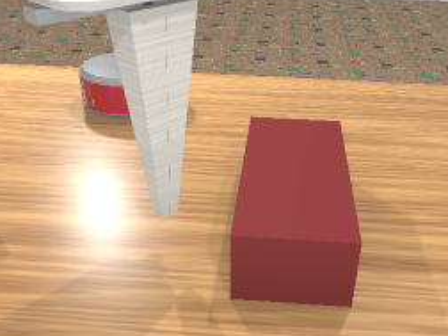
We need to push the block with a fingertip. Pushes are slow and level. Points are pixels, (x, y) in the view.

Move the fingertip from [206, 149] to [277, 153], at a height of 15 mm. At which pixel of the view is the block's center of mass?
[293, 196]

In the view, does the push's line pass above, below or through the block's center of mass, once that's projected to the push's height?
Above it

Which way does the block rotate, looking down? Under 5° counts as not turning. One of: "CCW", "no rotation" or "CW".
CW
